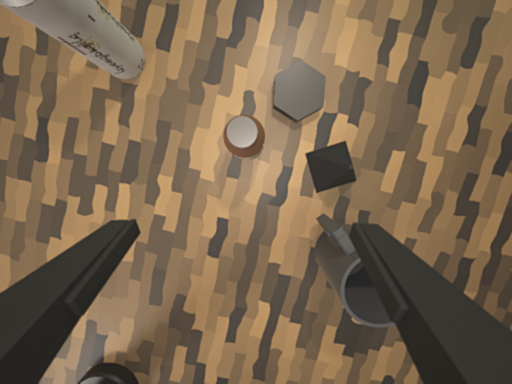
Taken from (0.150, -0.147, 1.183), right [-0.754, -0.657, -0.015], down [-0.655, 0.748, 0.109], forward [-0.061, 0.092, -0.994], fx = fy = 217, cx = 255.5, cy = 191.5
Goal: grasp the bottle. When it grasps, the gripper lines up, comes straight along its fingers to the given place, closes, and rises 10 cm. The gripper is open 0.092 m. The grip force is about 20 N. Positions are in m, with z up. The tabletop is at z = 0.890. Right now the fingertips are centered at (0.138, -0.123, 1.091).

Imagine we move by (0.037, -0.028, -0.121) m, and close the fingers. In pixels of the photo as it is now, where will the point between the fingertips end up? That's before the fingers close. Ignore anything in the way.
(242, 147)

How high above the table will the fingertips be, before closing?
0.080 m

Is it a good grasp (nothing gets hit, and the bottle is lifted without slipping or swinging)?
No
